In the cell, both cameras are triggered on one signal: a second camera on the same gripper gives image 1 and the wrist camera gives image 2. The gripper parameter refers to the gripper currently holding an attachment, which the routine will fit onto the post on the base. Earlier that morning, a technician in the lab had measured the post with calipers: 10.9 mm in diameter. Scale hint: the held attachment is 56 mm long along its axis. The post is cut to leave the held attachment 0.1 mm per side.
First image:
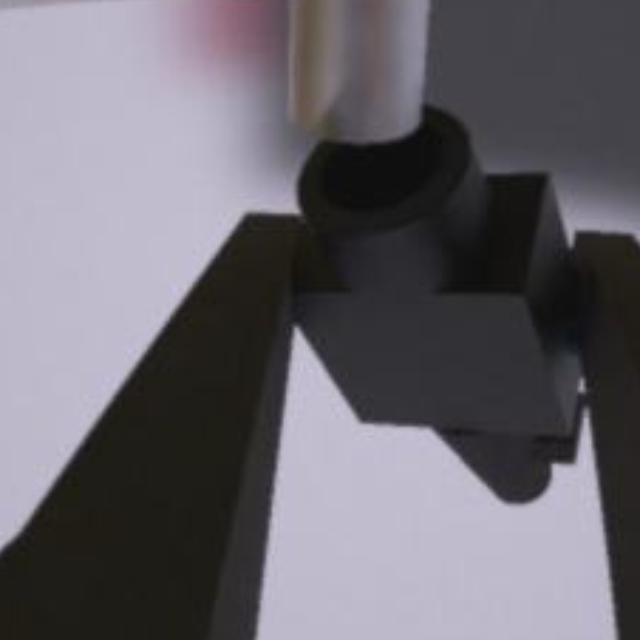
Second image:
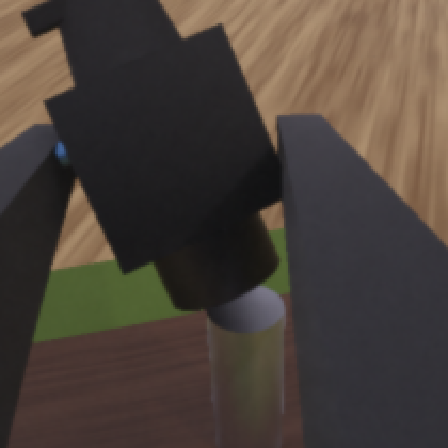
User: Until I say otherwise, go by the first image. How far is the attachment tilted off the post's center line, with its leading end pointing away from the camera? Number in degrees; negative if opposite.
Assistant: -16

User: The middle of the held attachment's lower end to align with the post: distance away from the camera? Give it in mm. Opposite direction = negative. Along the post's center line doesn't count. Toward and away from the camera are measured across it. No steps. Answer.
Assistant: 0.0

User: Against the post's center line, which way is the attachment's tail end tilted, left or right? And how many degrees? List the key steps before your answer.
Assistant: Leading end at (380, 163)
50 mm back along its center line: (510, 453)
If it were straight, that would be at (357, 557)
The difference has a component of 153.2 px right
At about 8.37 px/mm, that's 153.2 / 8.37 = 18.3 mm
Its tail end leans asin(18.3 / 50) = 21° that way, so its leading end points left
Final answer: Right, 21 degrees
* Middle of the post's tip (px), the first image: (354, 114)
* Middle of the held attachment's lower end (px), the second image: (226, 282)
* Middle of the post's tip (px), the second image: (245, 307)
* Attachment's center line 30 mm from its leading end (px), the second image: (135, 77)
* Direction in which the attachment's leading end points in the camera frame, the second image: [0.39, 0.91, 0.17]
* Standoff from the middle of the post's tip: 4.4 mm
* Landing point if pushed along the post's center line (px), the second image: (228, 308)
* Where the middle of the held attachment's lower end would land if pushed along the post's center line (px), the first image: (383, 116)
